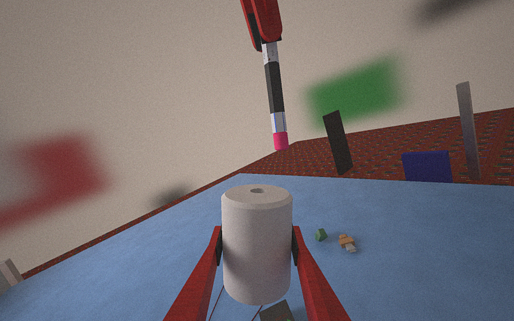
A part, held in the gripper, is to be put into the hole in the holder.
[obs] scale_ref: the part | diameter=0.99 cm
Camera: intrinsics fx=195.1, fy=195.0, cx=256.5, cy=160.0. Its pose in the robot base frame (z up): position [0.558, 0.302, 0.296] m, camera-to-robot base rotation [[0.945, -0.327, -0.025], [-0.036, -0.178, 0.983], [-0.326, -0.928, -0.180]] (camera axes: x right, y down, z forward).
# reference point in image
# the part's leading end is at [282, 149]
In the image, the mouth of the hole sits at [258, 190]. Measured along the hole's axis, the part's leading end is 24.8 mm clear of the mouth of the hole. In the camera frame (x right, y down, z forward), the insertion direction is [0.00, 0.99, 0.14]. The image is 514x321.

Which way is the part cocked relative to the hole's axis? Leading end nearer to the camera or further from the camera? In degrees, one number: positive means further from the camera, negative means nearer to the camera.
0
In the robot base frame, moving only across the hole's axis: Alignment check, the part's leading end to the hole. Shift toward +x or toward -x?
-x
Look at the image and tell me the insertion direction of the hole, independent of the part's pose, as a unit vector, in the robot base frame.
[-0.33, -0.04, -0.94]
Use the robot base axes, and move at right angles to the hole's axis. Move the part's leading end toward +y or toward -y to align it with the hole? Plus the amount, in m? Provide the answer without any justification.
0.0141 m -y
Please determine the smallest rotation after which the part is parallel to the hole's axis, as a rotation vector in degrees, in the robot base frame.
[1, 8, -1]
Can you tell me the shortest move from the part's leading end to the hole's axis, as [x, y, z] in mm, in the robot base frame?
[-15.9, -14.1, 6.1]
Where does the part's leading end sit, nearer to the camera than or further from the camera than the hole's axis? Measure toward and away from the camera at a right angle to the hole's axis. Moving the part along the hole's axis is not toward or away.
Further
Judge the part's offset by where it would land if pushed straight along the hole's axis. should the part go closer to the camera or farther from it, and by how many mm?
closer to the camera, 15.8 mm
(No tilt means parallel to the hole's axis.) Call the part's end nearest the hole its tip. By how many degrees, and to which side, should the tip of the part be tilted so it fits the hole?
8° to the left
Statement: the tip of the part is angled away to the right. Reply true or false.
true
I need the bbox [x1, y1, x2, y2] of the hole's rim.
[250, 188, 266, 193]
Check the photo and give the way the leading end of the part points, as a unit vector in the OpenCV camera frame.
[0.14, 0.98, 0.13]
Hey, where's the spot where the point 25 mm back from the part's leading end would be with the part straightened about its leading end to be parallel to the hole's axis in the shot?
[282, 112]
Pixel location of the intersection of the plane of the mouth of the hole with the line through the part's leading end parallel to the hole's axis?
[281, 184]
